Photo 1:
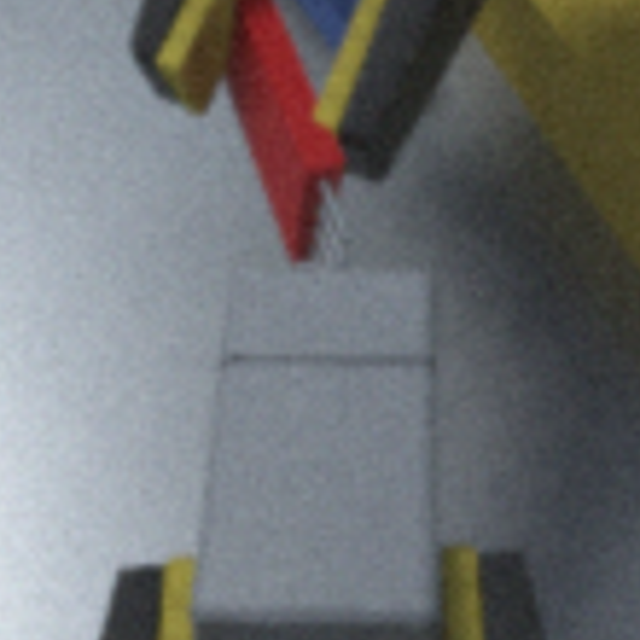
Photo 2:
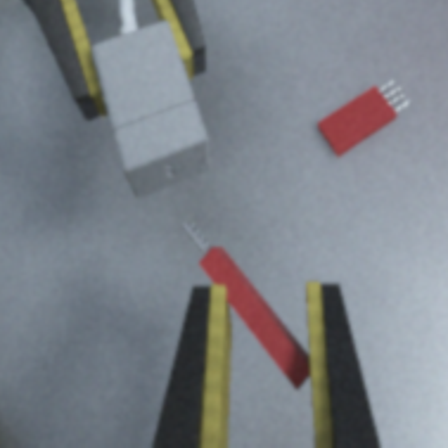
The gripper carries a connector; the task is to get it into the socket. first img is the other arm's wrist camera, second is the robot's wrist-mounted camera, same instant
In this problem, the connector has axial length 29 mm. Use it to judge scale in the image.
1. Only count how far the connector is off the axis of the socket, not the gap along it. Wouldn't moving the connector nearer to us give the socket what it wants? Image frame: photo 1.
Yes
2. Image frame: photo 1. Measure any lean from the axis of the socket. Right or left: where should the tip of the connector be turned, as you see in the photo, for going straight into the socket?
left
